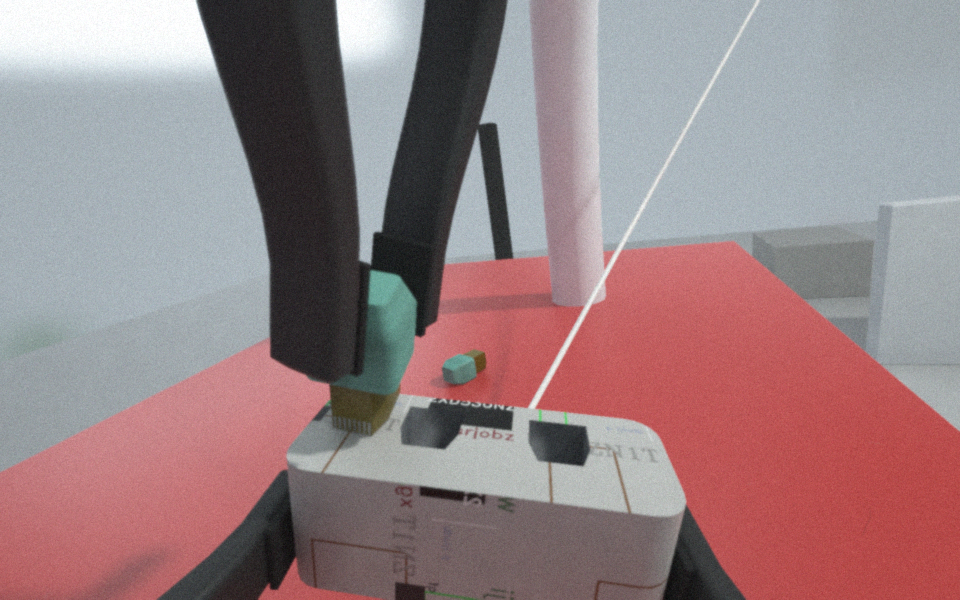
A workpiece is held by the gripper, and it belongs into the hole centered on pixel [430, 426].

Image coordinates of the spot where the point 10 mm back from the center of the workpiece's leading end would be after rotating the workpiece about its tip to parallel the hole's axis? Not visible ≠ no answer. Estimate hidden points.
(363, 368)
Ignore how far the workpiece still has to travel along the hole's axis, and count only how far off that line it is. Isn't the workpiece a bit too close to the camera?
No
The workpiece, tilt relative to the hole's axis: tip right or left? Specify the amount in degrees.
1 deg left
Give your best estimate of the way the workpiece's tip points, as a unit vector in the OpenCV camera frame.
[-0.12, 0.84, 0.53]
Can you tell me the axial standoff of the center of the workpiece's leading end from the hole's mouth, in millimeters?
2.1
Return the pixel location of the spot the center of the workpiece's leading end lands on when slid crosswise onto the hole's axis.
(431, 418)
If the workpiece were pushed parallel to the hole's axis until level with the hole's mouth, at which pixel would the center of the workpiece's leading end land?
(364, 416)
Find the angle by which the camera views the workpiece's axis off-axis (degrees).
44
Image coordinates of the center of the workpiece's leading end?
(364, 408)
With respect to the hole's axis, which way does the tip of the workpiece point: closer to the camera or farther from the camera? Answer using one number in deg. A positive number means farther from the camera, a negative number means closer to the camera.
15
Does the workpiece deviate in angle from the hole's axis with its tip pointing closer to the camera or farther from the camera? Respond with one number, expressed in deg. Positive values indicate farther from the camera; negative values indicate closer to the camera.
15
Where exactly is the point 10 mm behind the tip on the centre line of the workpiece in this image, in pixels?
(363, 375)
